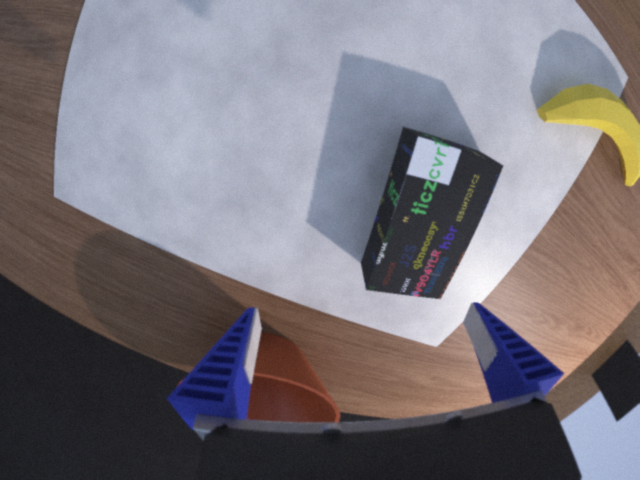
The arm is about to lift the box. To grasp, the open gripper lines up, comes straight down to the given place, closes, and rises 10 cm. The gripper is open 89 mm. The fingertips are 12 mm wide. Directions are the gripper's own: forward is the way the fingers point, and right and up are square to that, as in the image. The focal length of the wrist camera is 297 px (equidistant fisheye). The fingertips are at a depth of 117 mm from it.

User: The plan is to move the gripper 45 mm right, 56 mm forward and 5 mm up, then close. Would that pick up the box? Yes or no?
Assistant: No
